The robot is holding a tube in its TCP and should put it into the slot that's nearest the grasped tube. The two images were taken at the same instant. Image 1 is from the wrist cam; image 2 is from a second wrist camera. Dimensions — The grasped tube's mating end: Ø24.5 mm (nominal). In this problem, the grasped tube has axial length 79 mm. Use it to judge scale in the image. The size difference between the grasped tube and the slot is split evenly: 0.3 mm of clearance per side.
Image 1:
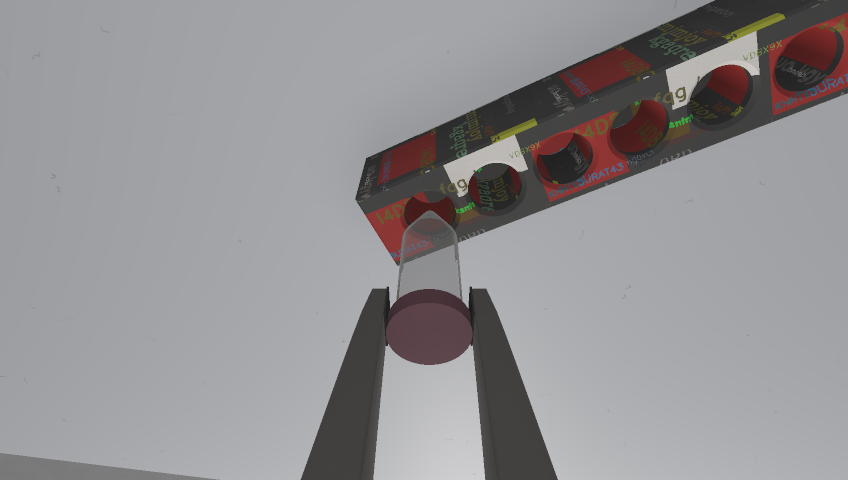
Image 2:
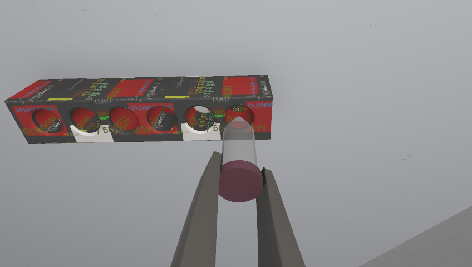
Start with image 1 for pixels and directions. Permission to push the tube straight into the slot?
Yes. It's lined up and straight, so guide it straight in.
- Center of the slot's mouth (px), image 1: (430, 215)
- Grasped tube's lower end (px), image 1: (429, 216)
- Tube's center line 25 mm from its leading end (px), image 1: (429, 245)
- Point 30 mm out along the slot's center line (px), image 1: (430, 252)
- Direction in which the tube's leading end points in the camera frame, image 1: [0.00, -0.56, 0.83]
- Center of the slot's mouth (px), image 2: (238, 119)
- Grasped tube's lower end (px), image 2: (238, 119)
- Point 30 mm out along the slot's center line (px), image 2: (238, 139)
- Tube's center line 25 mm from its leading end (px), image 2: (238, 136)
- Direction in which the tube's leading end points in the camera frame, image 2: [0.00, -0.56, 0.83]
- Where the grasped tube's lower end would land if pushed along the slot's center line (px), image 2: (238, 119)
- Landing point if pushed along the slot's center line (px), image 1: (429, 215)
